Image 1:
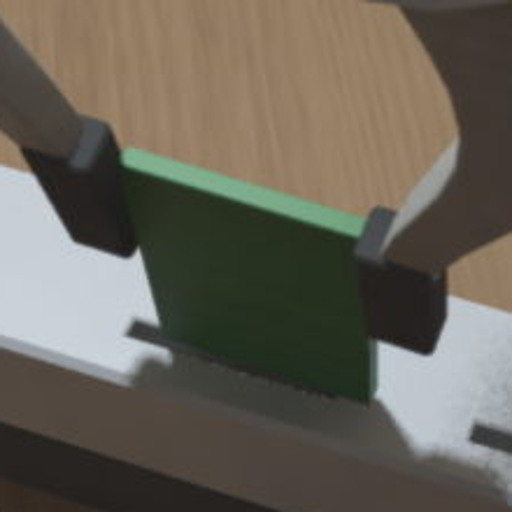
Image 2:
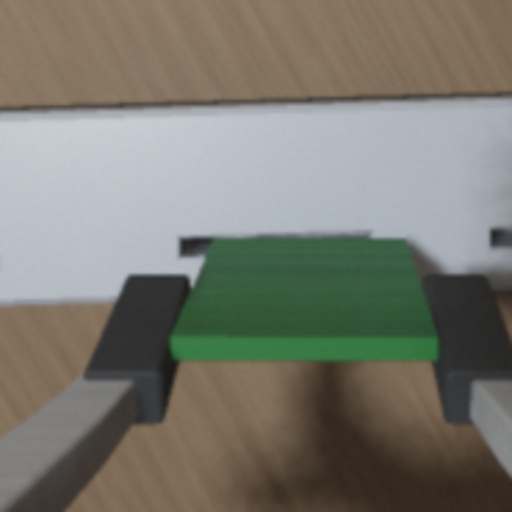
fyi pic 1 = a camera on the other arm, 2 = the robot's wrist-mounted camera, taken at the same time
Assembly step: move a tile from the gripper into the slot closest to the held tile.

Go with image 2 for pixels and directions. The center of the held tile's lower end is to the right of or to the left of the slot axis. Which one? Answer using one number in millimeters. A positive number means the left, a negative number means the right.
-6.3
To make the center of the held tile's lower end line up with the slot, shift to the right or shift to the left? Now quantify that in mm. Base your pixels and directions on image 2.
6.3 mm left
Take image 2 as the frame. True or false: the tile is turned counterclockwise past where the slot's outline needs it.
False
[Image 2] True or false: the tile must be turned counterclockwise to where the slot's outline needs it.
True
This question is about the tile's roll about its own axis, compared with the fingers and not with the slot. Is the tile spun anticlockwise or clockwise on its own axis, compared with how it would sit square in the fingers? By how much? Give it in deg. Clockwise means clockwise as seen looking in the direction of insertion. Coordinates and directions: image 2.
0 degrees
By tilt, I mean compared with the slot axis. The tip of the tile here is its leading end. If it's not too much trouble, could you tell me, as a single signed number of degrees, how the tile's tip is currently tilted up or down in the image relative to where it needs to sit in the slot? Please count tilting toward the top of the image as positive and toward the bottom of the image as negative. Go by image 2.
+7°
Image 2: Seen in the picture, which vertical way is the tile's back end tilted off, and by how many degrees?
Down, 7°
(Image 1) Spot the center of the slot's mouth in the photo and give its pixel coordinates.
[232, 357]
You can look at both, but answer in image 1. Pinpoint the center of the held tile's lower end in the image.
[269, 363]
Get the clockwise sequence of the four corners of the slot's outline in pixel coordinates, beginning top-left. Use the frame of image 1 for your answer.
[134, 317], [341, 380], [334, 398], [125, 334]
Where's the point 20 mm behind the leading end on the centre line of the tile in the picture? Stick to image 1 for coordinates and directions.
[259, 293]
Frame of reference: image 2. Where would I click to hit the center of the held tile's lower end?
[309, 246]
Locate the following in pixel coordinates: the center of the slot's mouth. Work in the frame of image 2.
[275, 245]
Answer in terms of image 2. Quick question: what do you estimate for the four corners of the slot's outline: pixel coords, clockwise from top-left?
[179, 238], [371, 232], [372, 252], [180, 257]
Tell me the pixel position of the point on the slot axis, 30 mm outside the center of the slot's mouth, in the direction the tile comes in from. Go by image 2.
[265, 284]
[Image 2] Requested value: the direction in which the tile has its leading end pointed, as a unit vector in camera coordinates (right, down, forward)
[0.01, -0.13, 0.99]
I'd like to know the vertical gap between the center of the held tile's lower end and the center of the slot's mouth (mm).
1.5
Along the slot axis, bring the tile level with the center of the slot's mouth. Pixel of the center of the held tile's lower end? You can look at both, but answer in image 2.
[309, 244]
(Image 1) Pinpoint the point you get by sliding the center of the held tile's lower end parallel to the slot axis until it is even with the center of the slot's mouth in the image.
[269, 369]
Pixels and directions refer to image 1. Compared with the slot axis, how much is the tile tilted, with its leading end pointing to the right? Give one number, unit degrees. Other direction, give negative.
3
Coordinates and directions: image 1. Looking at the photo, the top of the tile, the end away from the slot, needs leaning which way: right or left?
right
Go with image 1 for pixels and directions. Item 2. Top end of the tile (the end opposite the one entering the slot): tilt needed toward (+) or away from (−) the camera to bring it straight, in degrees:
-6°
